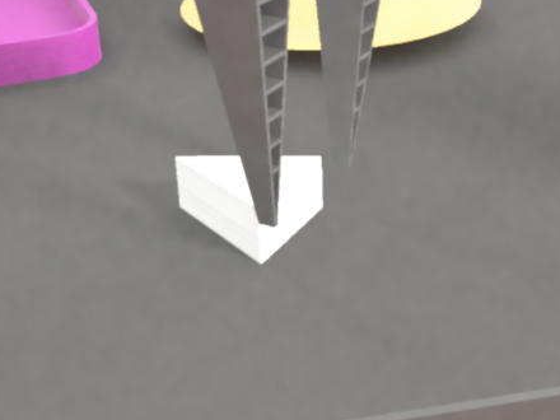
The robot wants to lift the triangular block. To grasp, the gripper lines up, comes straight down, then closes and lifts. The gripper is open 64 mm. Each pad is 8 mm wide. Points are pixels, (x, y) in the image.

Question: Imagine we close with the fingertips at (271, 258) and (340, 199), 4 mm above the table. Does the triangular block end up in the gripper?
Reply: No.
